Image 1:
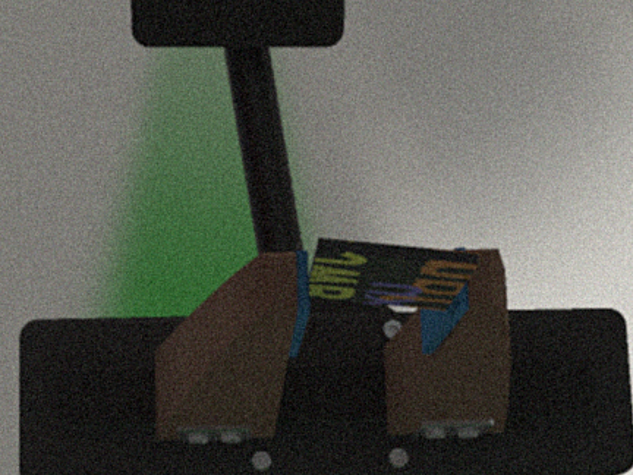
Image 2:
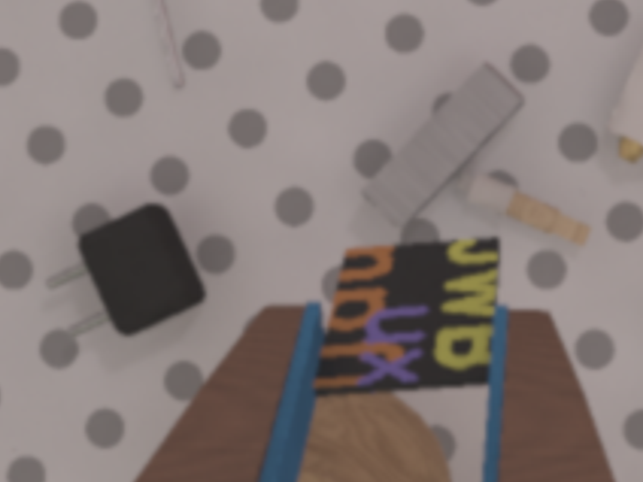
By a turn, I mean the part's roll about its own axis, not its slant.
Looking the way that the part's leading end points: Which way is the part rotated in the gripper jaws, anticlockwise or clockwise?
Anticlockwise

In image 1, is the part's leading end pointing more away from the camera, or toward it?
Toward

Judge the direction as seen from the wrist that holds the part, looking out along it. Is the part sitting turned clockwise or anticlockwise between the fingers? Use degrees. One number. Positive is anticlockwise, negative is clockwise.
7

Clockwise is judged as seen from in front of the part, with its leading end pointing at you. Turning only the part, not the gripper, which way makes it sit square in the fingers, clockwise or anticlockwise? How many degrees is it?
7 degrees anticlockwise
